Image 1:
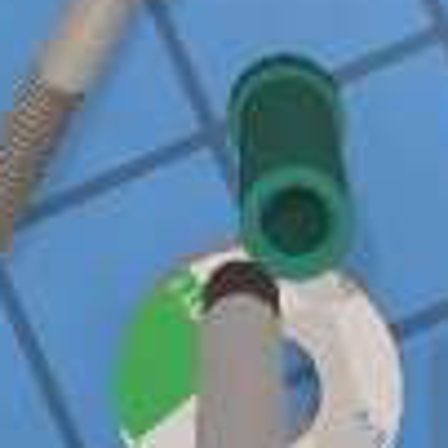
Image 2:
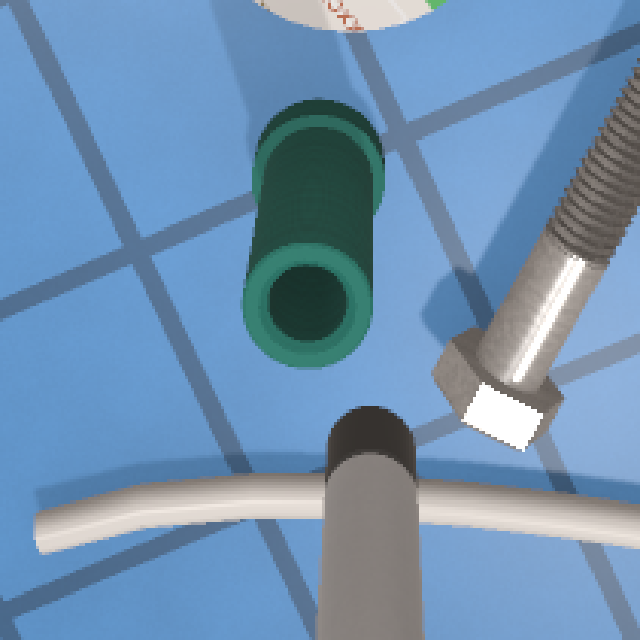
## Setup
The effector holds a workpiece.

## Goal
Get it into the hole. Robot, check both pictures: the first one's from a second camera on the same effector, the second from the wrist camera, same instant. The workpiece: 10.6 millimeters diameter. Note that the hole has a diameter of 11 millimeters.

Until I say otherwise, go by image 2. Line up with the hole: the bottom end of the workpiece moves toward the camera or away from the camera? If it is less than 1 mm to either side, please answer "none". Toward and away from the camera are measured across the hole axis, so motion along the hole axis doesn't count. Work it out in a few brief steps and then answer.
Image 2: leading end at (370, 443), hole at (307, 307)
Image 1: leading end at (241, 294), hole at (296, 225)
Let g be the gap along the axis, d the offset away from image 2's camera, and s the offset to the right in image 2
s ≈ 8.9 mm
In image 2 it looks 14.4 mm out along the axis: 0.45 g + 0.89 d - 0.04 s = 14.4
In image 1 it looks 8.0 mm out along the axis: 0.41 g - 0.9 d - 0.13 s = 8.0
Solving: g = 27.8 mm, d = 2.5 mm
So: Toward
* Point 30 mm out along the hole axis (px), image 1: (305, 323)
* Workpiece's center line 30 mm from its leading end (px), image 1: (241, 424)
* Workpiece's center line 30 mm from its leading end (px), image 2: (370, 616)
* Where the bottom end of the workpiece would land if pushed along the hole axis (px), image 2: (370, 327)
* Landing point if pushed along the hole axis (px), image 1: (240, 207)
